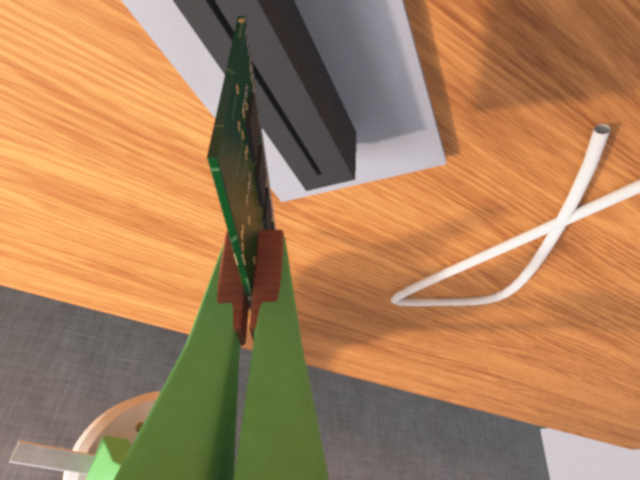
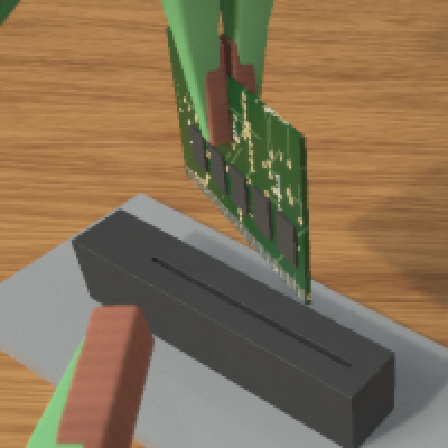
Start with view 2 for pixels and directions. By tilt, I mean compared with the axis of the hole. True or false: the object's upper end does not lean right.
false
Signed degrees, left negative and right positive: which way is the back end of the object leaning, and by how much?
+3°
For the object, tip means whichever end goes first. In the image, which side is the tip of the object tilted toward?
Left
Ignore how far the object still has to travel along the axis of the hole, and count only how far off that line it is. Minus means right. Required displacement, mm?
2.2 mm
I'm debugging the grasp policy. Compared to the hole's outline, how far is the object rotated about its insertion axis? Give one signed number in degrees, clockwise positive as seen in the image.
23°
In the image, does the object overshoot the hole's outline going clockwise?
Yes.
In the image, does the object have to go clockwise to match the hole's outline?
No.
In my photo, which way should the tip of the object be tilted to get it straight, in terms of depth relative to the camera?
Away from the camera
